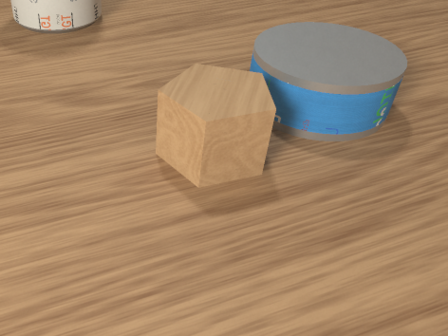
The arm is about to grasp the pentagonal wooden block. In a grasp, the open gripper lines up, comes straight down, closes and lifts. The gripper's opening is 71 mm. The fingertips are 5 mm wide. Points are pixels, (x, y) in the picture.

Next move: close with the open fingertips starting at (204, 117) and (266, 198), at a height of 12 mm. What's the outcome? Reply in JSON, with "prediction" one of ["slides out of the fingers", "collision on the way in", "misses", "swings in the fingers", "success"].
{"prediction": "collision on the way in"}
